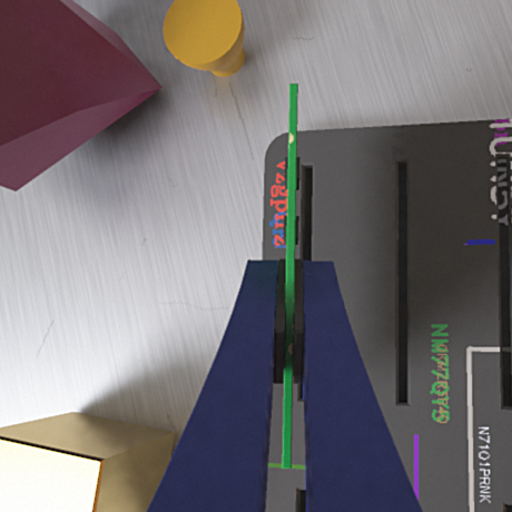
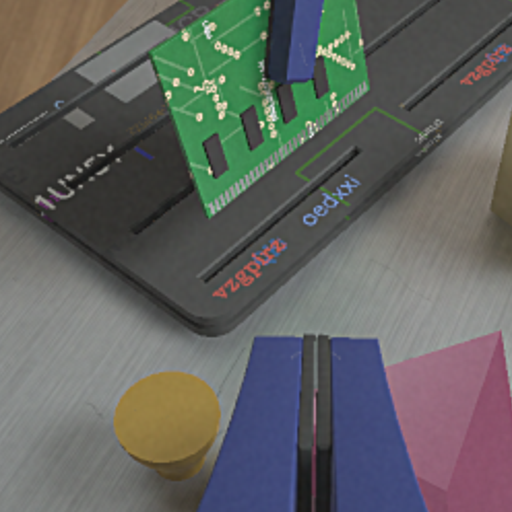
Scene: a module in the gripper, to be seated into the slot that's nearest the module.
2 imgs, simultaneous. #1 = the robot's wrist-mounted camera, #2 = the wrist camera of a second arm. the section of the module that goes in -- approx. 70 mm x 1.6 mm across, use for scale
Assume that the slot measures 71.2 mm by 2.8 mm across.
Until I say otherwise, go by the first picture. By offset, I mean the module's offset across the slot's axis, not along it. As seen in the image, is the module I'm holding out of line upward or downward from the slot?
downward

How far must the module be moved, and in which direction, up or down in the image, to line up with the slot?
4.7 mm up

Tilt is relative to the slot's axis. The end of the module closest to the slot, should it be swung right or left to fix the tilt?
It should be swung right.
